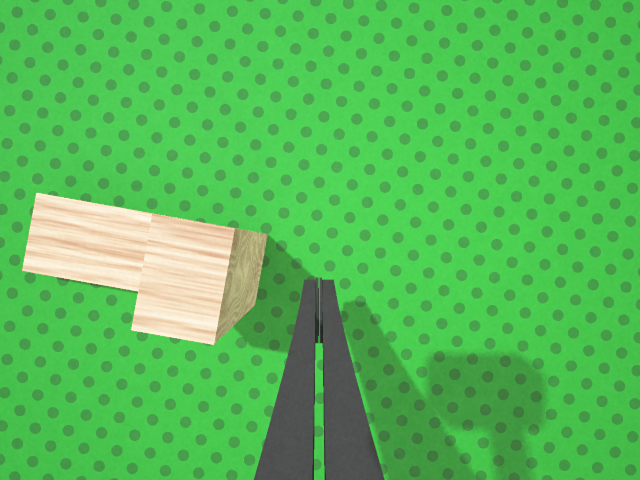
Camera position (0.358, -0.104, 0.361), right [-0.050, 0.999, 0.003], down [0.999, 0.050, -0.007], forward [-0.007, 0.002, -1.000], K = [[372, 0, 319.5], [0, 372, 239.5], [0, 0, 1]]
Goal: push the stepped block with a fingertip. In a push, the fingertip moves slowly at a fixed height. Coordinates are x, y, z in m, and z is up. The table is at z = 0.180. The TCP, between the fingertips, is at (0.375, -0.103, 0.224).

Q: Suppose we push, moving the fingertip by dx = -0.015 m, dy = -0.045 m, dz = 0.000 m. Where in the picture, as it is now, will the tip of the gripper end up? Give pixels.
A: (199, 241)

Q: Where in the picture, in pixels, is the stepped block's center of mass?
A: (173, 259)

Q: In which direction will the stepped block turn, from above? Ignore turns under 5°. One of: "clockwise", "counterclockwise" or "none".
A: counterclockwise

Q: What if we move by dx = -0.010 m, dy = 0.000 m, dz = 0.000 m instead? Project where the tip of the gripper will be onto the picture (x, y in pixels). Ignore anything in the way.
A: (320, 261)
